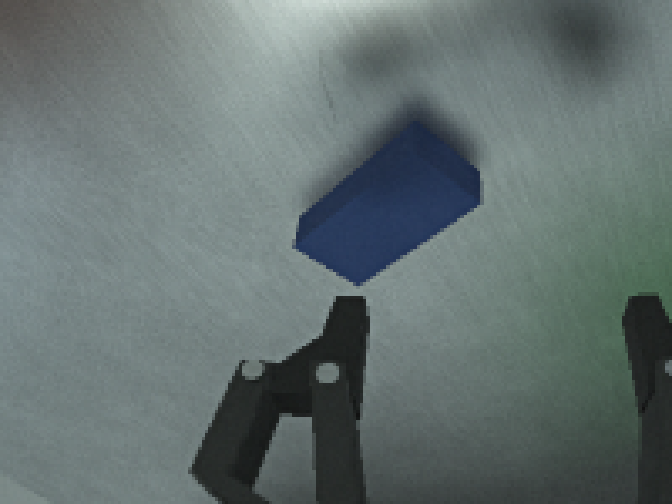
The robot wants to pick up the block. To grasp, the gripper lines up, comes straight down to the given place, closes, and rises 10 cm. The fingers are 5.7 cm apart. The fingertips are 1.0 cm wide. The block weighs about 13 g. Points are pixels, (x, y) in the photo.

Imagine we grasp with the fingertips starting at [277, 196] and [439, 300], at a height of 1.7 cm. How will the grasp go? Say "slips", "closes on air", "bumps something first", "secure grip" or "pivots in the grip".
closes on air
